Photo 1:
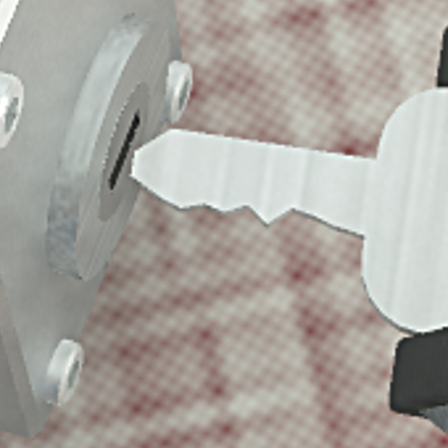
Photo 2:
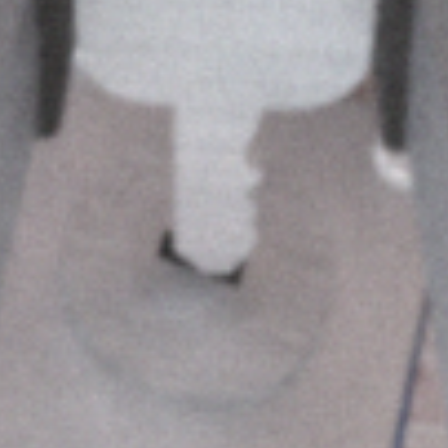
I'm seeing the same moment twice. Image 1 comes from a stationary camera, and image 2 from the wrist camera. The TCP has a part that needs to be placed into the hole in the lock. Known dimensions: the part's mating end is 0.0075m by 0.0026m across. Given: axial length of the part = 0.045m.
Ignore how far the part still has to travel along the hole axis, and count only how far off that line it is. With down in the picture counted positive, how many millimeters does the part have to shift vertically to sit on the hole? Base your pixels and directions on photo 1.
-1 mm
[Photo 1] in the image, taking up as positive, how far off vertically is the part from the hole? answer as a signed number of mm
-1 mm
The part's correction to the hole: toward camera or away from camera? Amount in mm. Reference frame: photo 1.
Away from camera, 1 mm.
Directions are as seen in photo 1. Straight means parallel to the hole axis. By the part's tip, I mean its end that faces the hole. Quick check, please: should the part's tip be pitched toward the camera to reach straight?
No
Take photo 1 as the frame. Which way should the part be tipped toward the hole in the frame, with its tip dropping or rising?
rising
